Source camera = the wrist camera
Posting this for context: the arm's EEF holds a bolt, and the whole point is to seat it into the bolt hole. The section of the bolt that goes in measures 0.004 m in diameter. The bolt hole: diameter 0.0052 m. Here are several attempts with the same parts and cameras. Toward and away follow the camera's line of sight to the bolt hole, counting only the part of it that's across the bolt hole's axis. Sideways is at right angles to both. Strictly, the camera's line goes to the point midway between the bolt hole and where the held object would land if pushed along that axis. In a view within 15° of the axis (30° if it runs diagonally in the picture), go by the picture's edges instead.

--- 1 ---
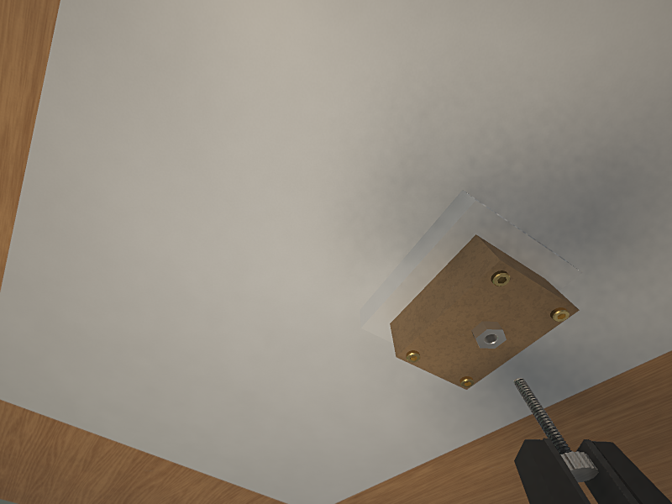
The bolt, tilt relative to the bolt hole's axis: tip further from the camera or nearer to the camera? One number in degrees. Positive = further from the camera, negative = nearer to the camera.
-1

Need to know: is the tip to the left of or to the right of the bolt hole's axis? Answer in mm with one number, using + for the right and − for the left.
+0.9

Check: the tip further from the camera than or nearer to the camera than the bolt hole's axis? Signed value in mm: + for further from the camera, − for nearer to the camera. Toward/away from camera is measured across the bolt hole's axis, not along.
+4.0

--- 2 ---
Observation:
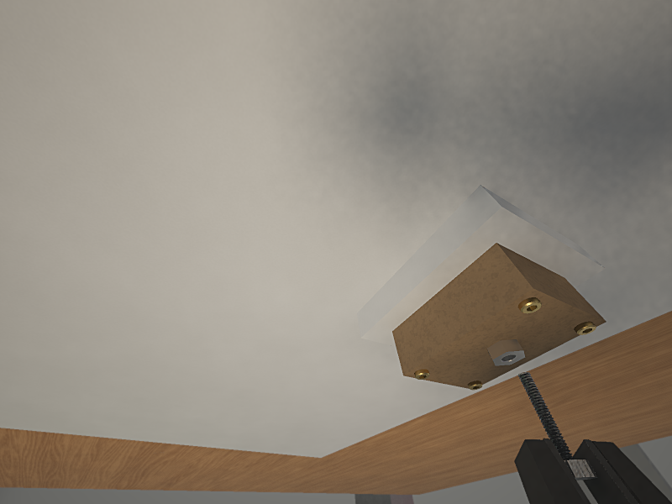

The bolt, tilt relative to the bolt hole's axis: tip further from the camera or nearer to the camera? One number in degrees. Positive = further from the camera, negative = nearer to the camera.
-1

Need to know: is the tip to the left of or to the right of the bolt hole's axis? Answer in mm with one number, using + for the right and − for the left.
+1.7

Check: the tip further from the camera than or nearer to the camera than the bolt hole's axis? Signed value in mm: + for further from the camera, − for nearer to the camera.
-1.8

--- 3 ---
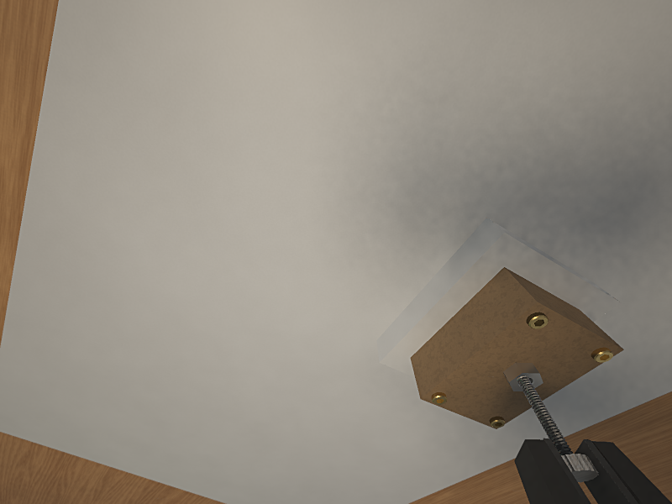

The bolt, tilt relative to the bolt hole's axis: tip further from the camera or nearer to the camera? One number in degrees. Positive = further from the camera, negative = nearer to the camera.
-4

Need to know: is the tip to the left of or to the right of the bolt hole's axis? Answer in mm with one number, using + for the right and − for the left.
-0.4

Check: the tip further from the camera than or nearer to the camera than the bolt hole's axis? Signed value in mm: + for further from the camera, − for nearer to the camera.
-7.5

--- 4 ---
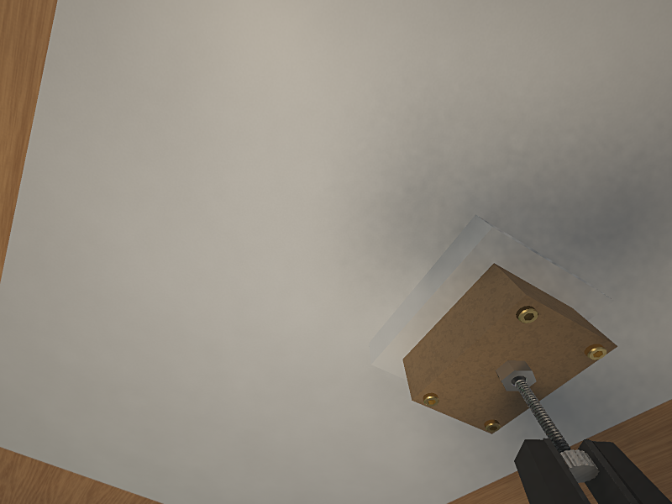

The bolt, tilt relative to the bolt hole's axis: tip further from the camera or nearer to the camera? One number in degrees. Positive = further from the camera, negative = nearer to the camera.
0

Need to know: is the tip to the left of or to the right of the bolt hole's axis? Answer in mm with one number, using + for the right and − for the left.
0.0

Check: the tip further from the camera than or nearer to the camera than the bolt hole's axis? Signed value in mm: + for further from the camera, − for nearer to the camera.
0.0

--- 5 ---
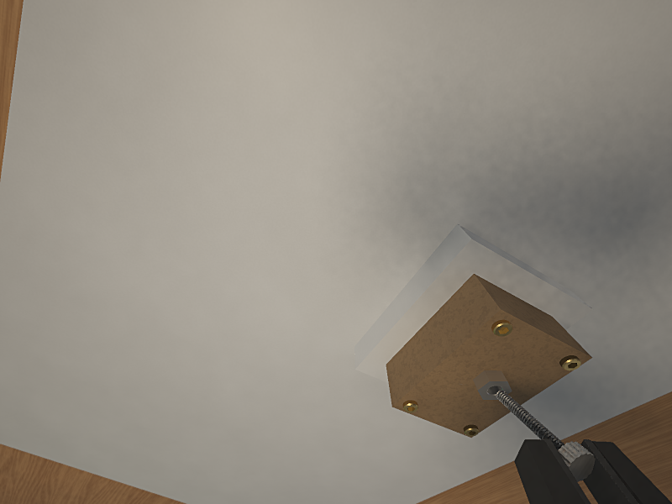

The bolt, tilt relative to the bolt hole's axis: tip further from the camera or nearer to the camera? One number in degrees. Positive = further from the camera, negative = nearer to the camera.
+7

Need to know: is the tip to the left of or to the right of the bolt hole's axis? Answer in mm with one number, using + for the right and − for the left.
+1.1

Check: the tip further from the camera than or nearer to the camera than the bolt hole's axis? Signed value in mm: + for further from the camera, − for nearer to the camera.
+1.4

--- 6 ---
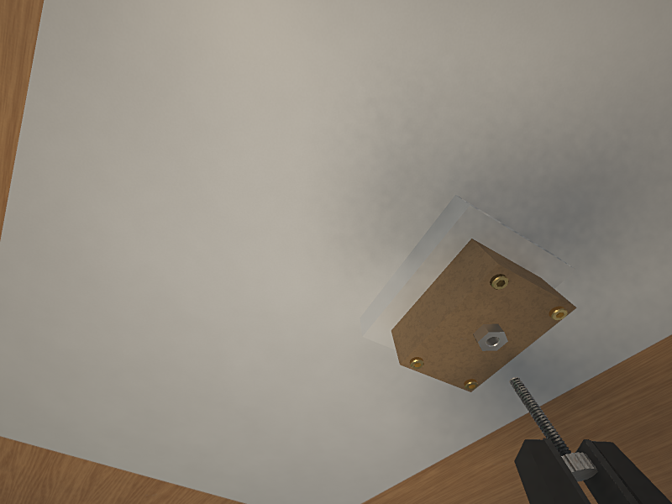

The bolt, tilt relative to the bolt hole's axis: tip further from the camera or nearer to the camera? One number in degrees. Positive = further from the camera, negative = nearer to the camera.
-4

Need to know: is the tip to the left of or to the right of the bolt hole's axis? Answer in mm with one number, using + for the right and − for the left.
-1.3

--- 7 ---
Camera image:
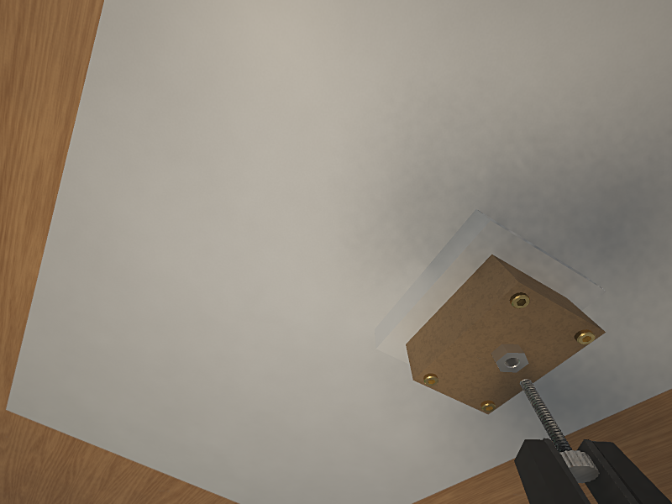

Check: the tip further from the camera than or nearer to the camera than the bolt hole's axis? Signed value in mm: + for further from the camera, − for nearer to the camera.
-1.6

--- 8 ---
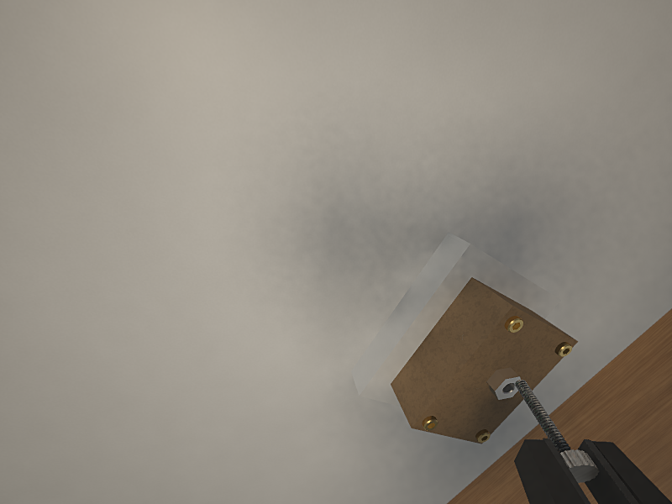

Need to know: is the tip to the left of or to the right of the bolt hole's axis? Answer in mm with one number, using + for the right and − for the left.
+4.4

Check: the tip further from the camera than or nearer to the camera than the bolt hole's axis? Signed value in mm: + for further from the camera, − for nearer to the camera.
-4.6
